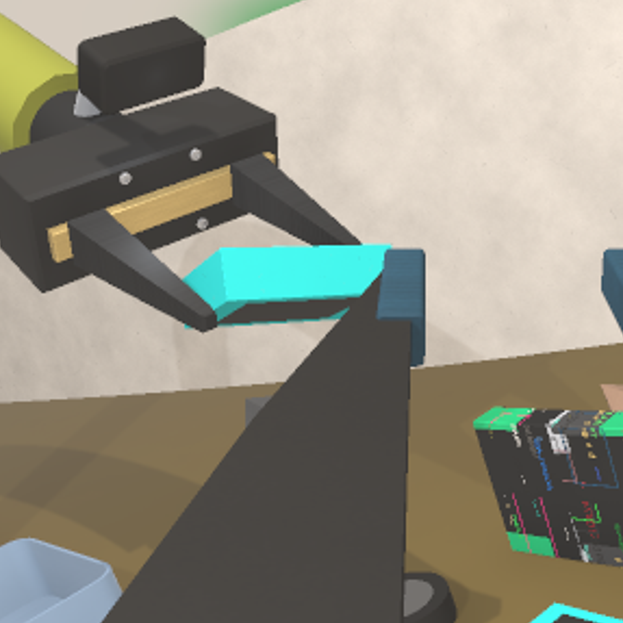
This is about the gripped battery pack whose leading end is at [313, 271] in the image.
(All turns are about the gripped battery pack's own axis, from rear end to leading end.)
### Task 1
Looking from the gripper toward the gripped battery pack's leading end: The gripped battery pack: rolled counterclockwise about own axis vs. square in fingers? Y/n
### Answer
yes
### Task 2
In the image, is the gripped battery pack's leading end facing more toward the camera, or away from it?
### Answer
toward
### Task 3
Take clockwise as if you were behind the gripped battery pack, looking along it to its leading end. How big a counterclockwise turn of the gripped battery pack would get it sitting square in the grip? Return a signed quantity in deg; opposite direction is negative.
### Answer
-19.3
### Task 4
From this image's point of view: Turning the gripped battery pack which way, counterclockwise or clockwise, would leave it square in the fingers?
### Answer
counterclockwise
